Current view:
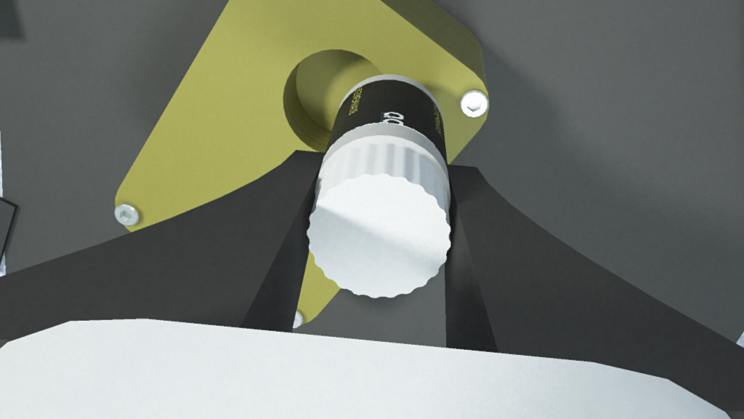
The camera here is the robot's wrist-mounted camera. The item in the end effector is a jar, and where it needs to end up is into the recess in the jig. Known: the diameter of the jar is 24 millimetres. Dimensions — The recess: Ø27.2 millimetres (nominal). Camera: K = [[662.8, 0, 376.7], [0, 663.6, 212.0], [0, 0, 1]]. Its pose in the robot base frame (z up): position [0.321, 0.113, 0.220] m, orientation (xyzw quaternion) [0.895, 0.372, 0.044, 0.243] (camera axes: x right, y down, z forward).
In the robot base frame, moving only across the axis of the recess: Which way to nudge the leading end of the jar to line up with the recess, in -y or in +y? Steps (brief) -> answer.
Move right ≈ -12.9 mm, along [0.91, 0.41, 0.00]
Move away from the camera ≈ 4.2 mm, along [0.41, -0.91, 0.00]
y: -12.9 × 0.41 + 4.2 × -0.91 = -9.1 mm
So: -y
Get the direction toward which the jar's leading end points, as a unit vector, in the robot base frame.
[-0.04, -0.03, -1.00]
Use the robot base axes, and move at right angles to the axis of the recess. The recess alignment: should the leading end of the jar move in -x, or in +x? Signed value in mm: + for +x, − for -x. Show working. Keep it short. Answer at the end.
Move right ≈ -12.9 mm, along [0.91, 0.41, 0.00]
Move away from the camera ≈ 4.2 mm, along [0.41, -0.91, 0.00]
x: -12.9 × 0.91 + 4.2 × 0.41 = -10.0 mm
So: -10.0
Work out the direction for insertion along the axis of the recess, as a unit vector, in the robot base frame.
[0.00, 0.00, -1.00]
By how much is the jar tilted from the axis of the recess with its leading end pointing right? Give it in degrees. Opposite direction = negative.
-3
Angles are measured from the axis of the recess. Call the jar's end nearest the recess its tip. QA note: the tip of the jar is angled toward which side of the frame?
Left
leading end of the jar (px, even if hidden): (389, 123)
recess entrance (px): (337, 105)
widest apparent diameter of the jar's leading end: 88 px
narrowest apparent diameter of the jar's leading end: 82 px
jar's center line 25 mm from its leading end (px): (385, 169)
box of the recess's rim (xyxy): [283, 49, 393, 156]
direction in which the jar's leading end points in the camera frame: [0.05, -0.47, 0.88]
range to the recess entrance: 16.4 cm
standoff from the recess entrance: 10.8 mm
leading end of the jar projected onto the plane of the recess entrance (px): (393, 107)
